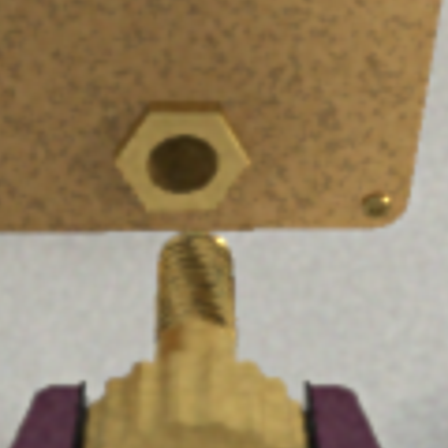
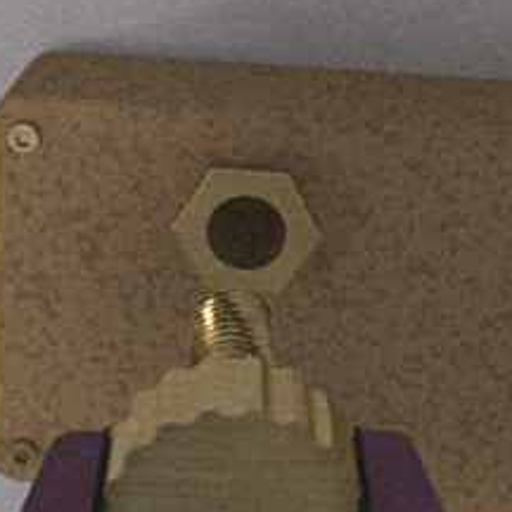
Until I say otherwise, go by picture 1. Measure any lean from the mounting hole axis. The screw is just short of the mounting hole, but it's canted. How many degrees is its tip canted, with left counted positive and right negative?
-4°
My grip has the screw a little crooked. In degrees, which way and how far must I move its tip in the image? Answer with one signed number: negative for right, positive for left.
4°
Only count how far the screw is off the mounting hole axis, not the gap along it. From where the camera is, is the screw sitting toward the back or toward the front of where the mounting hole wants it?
front
